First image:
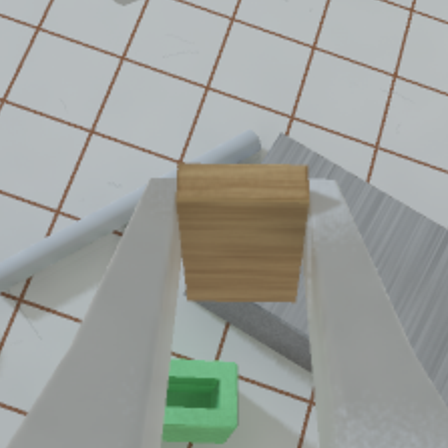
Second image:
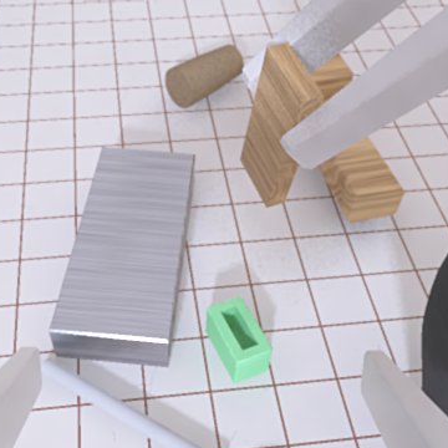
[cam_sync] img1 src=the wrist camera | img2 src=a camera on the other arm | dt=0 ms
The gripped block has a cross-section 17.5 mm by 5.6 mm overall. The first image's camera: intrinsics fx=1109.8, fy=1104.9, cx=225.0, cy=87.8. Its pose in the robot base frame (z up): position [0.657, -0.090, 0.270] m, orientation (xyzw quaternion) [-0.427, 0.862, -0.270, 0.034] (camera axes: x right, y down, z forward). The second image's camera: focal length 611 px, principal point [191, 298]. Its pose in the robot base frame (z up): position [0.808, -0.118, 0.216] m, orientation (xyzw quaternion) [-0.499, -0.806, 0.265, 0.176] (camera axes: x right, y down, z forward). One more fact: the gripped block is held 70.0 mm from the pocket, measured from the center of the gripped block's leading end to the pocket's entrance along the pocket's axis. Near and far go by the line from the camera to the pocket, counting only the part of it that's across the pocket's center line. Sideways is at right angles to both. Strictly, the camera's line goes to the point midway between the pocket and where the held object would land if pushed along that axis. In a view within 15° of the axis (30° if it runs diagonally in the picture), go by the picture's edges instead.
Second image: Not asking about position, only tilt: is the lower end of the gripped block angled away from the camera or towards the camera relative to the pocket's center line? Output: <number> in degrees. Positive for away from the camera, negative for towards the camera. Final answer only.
9
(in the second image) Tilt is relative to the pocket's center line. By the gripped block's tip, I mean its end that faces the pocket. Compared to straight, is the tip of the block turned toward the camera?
No
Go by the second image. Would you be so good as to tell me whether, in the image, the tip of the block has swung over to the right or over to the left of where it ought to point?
It has swung 5° over to the left.
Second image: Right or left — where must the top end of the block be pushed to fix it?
It must be pushed to the left.
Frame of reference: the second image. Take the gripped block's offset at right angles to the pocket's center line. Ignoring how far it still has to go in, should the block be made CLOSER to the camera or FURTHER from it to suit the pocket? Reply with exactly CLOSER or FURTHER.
CLOSER
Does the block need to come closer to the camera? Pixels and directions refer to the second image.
Yes.
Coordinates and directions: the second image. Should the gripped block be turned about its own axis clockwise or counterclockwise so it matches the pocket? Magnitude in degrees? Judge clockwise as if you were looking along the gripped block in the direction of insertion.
1° counterclockwise
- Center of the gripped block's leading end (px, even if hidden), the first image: [241, 286]
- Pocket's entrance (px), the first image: [178, 391]
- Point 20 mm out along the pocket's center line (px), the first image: [191, 366]
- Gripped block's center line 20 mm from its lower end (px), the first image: [242, 238]
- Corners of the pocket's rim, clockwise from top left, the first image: [135, 374], [220, 378], [220, 409], [134, 405]
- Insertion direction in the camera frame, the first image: [-0.17, 0.49, 0.85]
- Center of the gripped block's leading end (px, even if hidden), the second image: [261, 181]
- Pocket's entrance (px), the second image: [239, 327]
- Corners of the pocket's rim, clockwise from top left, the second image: [220, 311], [236, 306], [258, 344], [242, 350]
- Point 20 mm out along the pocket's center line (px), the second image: [243, 294]
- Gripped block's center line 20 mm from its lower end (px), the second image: [276, 131]
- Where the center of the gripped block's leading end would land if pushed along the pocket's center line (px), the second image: [240, 325]
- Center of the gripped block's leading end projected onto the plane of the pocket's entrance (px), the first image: [181, 396]
